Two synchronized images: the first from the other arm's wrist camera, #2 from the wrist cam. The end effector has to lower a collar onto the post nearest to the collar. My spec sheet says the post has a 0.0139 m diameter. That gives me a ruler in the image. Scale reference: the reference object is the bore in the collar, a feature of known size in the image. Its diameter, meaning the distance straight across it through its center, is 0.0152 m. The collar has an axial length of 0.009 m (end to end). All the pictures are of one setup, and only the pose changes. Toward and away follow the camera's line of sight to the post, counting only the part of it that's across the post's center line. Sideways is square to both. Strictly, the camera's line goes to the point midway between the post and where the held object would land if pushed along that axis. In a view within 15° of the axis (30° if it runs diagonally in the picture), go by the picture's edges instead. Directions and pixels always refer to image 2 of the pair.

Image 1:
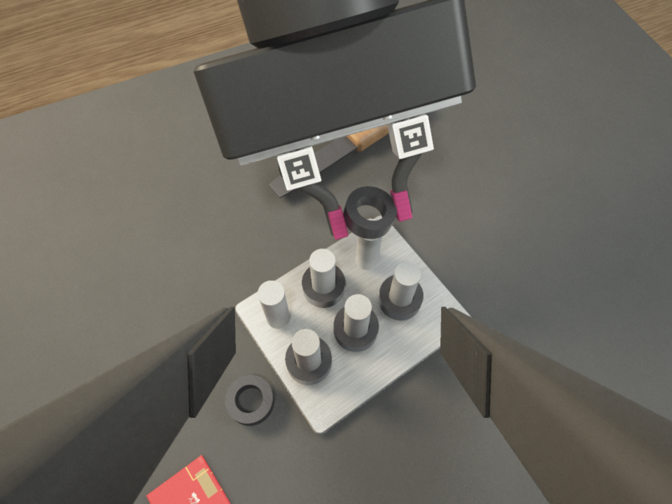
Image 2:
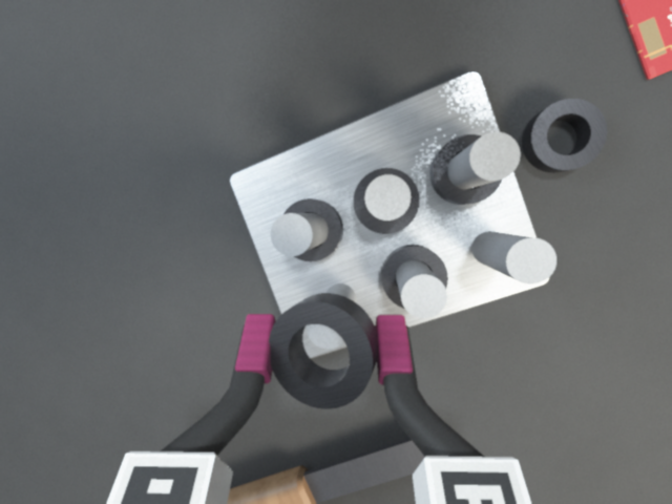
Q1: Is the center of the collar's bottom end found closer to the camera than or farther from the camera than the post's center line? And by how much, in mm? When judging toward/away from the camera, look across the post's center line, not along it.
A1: closer, 6 mm
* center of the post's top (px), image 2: (327, 328)
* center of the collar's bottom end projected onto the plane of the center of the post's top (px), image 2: (339, 316)
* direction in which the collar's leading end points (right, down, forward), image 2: [0.29, -0.09, 0.95]

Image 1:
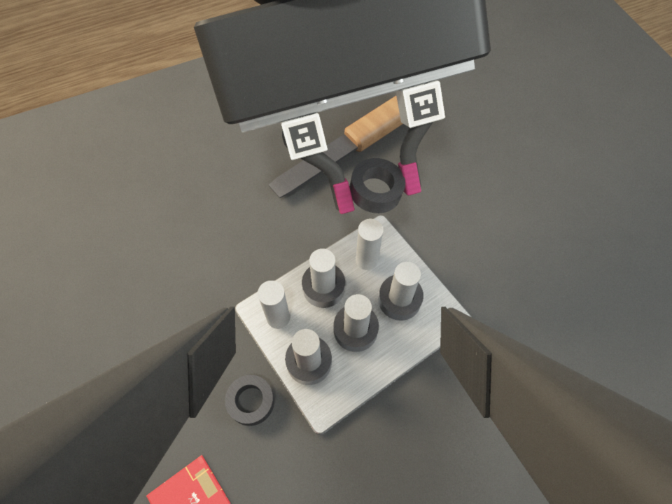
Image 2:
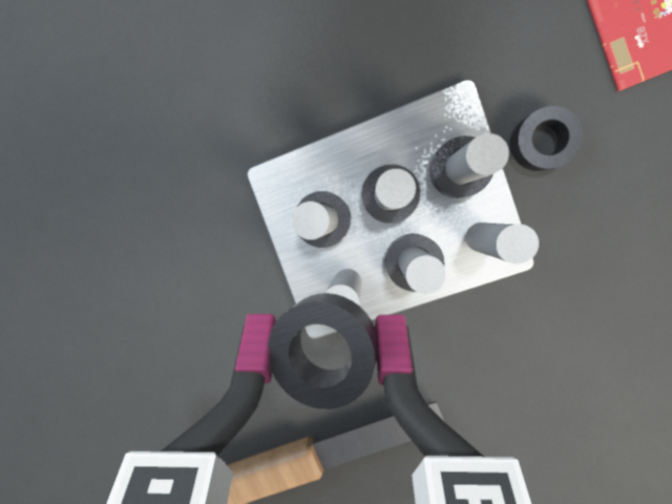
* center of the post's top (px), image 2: (340, 303)
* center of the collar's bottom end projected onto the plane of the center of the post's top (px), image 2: (341, 303)
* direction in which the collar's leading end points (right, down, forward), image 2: [0.22, -0.09, 0.97]

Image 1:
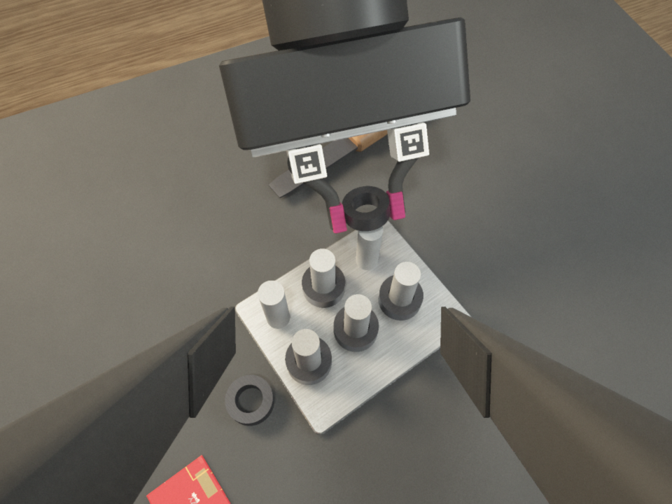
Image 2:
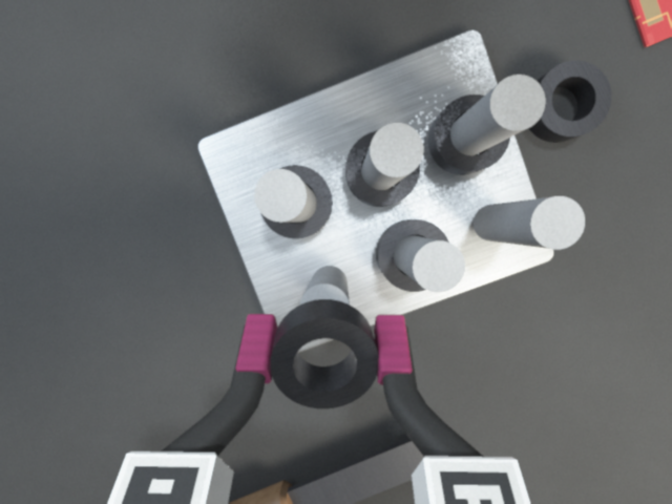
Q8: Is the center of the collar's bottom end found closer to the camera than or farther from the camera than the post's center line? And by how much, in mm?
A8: farther, 8 mm
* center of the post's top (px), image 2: (324, 309)
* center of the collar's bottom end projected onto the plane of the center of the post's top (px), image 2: (324, 338)
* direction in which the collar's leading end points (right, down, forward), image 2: [-0.04, -0.33, 0.94]
